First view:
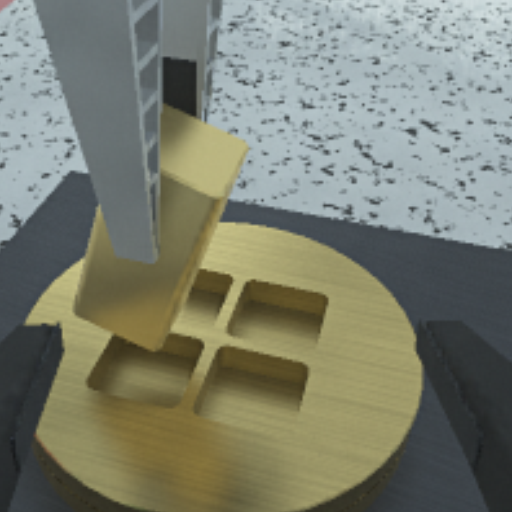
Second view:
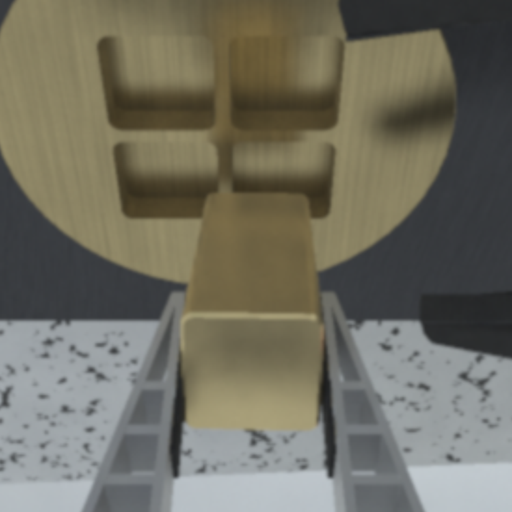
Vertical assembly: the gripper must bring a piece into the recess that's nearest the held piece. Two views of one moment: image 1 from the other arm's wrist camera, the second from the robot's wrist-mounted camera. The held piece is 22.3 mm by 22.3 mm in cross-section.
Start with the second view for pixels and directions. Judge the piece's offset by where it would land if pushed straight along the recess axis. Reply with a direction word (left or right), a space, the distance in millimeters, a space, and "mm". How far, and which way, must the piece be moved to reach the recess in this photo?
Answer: right 6 mm

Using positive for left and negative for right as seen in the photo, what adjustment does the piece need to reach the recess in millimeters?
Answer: -6 mm

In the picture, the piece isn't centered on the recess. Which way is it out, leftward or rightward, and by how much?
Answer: Leftward, 6 mm

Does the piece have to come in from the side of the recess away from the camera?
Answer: Yes

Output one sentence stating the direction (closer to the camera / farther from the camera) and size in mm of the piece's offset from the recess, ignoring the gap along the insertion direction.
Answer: The piece is 5 mm farther from the camera.

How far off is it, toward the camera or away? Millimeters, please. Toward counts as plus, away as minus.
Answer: -5 mm

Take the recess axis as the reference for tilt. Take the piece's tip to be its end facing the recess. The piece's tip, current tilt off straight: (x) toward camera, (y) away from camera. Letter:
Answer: y

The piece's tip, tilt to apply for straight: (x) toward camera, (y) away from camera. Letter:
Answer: x

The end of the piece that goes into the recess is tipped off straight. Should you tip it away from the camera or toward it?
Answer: toward
